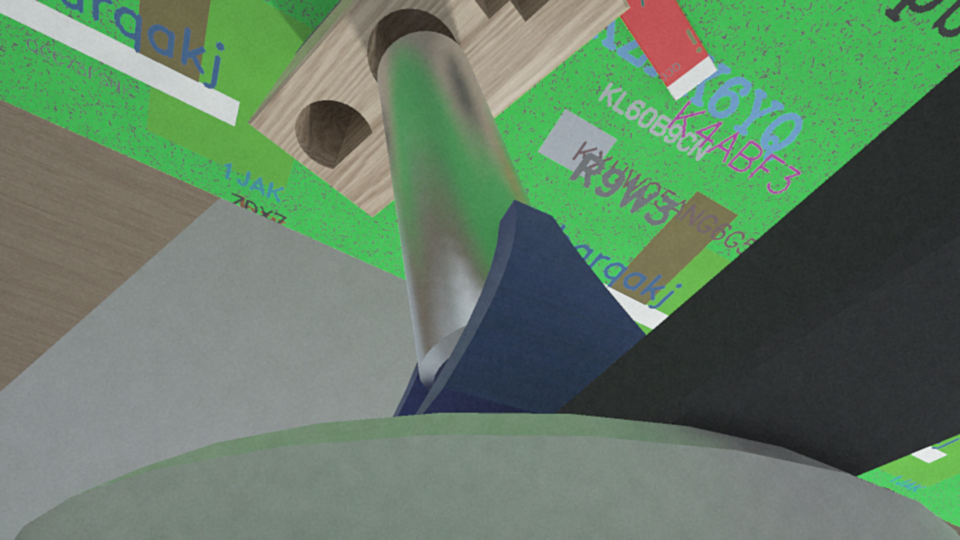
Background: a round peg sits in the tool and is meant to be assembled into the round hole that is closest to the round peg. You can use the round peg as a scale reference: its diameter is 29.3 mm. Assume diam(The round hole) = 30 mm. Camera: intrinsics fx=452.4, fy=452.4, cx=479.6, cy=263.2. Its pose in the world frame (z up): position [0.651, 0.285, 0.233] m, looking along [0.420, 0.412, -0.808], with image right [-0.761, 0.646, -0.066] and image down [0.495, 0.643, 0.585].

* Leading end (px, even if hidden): [424, 77]
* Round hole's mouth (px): [413, 59]
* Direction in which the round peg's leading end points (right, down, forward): [-0.21, -0.74, 0.64]
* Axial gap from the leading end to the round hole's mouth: 9.5 mm
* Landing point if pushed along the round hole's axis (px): [425, 66]
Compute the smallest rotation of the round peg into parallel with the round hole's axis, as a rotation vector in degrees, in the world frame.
[11, 4, -1]
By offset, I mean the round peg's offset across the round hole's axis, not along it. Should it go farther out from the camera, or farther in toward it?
Farther in toward the camera, 1.2 mm.
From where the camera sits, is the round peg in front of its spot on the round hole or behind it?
behind
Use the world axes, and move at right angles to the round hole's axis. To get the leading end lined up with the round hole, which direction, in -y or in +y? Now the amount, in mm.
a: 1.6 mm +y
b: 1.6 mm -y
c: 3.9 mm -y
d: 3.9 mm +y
c
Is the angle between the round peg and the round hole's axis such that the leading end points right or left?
Left
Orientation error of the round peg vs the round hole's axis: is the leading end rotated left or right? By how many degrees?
Left, 11°
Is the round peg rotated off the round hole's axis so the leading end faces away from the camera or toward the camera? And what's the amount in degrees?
Toward, 4°
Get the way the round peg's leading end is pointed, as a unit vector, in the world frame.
[0.06, -0.35, -0.93]
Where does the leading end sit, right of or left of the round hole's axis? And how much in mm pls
Right, 4.0 mm
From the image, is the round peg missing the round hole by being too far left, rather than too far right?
No
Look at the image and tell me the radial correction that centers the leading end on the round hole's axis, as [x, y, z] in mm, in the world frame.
[1.4, -3.9, 0.7]
